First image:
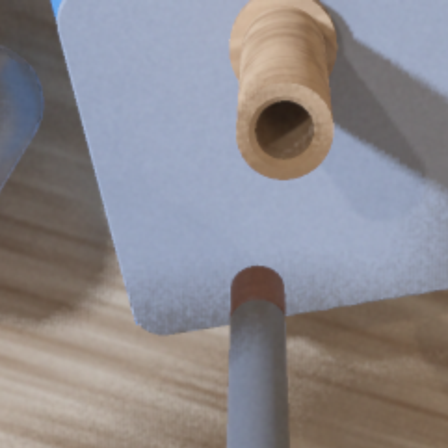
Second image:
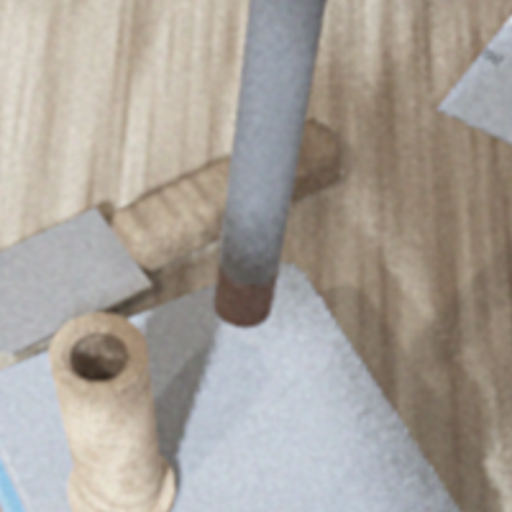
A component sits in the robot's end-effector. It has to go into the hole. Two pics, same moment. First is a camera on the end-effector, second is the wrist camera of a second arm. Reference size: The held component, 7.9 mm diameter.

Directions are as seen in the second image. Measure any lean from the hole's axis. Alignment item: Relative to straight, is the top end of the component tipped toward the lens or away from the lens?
The top end is tipped 1.8° away from the lens.
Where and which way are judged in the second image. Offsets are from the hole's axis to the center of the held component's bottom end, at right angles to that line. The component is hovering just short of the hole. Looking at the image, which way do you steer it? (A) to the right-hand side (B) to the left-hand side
B
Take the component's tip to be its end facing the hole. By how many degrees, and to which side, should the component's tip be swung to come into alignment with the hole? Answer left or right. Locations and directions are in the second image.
5.3 degrees, right
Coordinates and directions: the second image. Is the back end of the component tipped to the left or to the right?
right
